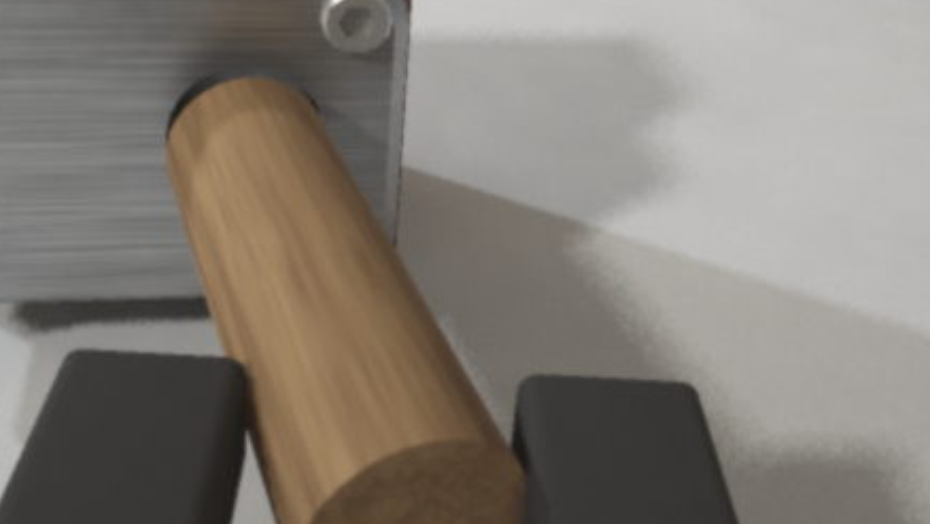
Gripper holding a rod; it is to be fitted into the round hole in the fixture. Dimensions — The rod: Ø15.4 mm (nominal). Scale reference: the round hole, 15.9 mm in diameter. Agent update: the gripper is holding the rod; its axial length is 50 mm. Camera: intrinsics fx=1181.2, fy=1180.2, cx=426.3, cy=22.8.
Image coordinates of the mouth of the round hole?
(246, 138)
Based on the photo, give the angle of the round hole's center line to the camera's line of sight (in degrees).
28°
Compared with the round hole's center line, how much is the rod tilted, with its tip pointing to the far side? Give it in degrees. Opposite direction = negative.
-1
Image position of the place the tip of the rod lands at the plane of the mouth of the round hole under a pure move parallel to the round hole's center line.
(245, 127)
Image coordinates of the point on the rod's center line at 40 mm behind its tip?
(368, 430)
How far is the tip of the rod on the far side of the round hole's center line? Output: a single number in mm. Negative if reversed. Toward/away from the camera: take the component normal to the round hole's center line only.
-1.2
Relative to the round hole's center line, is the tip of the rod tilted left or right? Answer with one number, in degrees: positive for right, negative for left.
-12
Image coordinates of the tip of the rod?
(245, 149)
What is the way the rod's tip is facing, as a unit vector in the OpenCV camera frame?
[-0.34, -0.39, 0.86]
